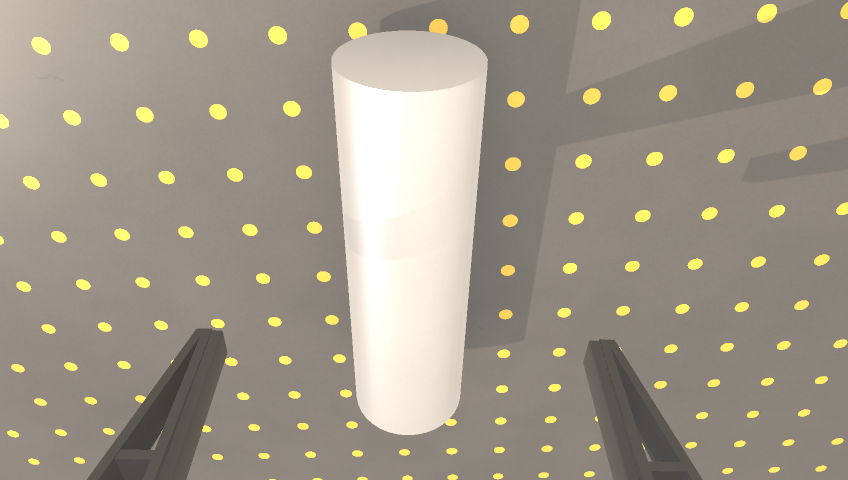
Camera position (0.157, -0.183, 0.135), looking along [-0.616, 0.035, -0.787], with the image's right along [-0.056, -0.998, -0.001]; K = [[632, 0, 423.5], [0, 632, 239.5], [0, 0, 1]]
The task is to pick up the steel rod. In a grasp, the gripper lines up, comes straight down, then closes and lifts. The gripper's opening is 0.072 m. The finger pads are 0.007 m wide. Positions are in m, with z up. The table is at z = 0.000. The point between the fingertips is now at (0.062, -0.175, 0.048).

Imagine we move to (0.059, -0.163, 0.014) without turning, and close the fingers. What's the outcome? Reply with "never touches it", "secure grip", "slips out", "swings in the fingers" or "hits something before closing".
secure grip

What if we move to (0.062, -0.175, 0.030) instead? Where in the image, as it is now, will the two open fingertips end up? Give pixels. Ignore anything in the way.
(245, 280) and (569, 289)

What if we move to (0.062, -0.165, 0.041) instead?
(189, 316) and (532, 325)
